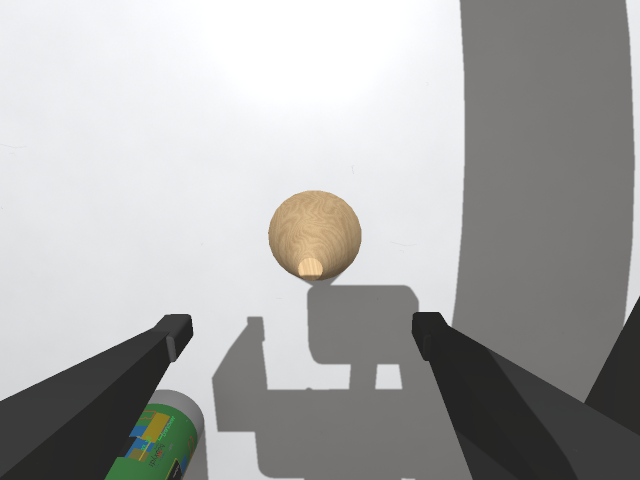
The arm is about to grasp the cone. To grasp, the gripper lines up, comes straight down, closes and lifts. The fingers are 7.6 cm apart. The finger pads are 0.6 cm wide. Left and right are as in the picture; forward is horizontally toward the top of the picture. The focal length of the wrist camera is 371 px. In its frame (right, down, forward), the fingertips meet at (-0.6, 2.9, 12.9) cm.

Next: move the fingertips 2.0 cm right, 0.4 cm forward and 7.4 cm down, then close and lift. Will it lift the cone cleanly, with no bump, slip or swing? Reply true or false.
true

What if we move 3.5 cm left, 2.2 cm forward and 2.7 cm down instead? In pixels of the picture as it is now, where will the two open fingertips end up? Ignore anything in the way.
(125, 242) and (312, 239)

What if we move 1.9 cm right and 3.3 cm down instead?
(264, 289) and (440, 287)

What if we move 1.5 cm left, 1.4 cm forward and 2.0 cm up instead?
(111, 316) and (377, 313)

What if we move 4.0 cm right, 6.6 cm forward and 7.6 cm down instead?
(314, 132) and (467, 129)
